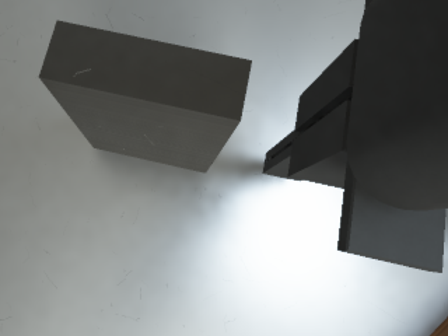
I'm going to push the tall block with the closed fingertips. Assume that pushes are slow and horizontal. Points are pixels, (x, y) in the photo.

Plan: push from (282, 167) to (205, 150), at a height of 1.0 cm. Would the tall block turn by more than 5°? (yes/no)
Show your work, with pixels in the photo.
In the photo, it goes mostly left.
The center of mass is at (150, 116). Projected to the push's height, it's at (152, 139).
The push's line passes through the center of mass.
Pushing left, through the center of mass, slides it with almost no turn.
Answer: no
